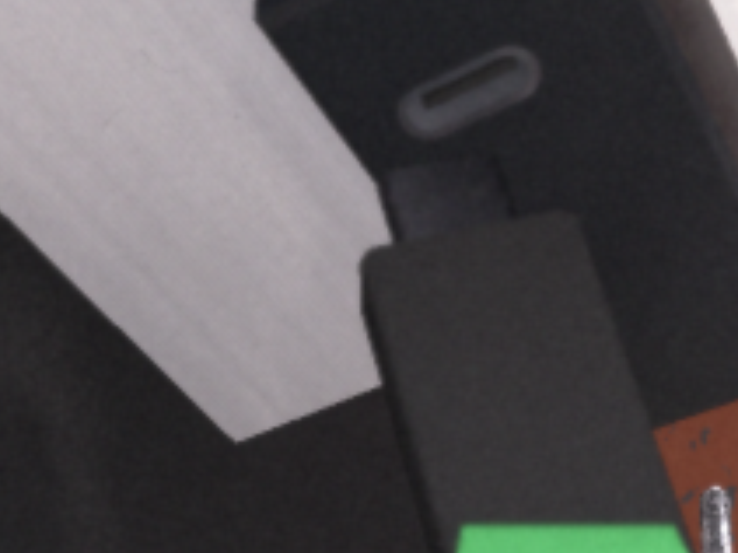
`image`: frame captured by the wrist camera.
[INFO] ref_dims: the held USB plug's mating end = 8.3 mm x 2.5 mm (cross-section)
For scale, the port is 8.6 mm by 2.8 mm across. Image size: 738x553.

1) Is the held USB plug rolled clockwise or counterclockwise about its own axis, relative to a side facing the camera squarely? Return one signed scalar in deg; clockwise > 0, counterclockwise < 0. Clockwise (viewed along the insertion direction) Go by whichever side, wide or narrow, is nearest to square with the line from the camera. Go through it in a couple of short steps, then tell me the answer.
Across its leading end, its midline runs from (375, 182) to (497, 159)
Square to the camera, that would run from (376, 192) to (496, 149)
So it's rolled about 13° clockwise
=> 13
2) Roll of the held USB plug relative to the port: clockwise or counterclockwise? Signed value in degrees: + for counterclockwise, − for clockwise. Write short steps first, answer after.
Across its leading end, its midline runs from (375, 182) to (497, 159)
Matched to the port, that would run from (383, 201) to (491, 139)
So it's rolled about 30° clockwise
=> -30
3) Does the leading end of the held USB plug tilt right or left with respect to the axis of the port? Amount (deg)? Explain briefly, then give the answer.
Leading end at (436, 171)
20 mm back along its center line: (520, 433)
If it were straight, that would be at (438, 402)
The difference has a component of 82.7 px right
At about 16.99 px/mm, that's 82.7 / 16.99 = 4.9 mm
Its back end leans asin(4.9 / 20) = 14° that way, so its leading end points left
=> 14° left
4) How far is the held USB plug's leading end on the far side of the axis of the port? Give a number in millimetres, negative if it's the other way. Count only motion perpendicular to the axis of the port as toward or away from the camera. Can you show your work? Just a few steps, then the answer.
Leading end at (436, 171), port at (468, 93)
Gap along the axis ≈ 3.3 mm
Pushed straight in, it lands at (436, 137)
Its miss has a component of 42.9 px away from the camera
Scale that way ≈ 12.87 px/mm
Offset = 42.9 / 12.87 = 3.3 mm
=> 3.3
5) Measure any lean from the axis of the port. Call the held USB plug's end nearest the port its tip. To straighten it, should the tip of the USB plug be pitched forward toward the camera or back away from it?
The tip should be pitched back away from the camera.
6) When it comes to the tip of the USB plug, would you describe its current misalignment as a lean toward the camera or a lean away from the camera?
Toward
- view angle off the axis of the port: 37°
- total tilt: 18°
